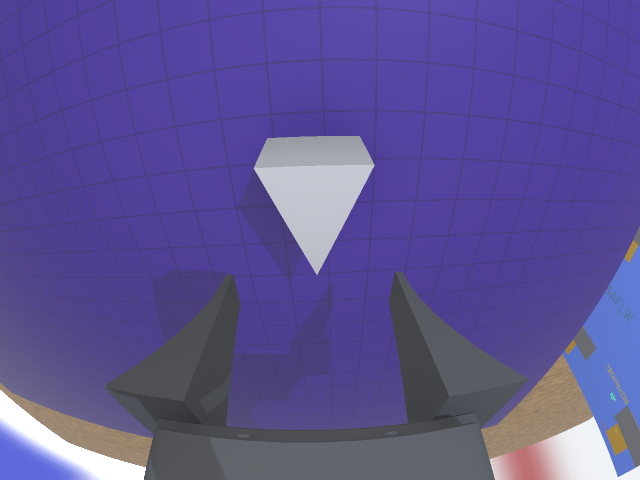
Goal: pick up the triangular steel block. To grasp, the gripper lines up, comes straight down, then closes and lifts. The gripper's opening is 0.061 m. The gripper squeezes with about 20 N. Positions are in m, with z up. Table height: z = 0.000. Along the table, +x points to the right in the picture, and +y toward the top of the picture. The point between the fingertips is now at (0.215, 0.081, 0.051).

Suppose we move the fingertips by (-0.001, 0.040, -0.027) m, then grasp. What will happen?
It's held firmly, and lifts cleanly.

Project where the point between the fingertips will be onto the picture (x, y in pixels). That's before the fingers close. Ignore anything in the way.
(310, 164)

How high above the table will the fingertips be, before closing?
0.025 m

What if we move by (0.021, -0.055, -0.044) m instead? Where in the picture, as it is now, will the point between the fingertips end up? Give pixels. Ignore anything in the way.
(349, 302)

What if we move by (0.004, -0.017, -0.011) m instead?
(324, 299)
